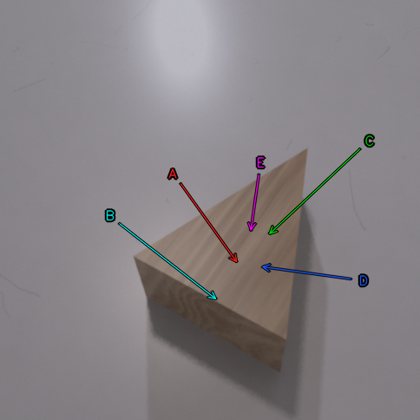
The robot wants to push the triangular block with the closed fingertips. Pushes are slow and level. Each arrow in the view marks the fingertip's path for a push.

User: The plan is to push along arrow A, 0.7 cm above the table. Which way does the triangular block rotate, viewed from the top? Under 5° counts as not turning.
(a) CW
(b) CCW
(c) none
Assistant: c
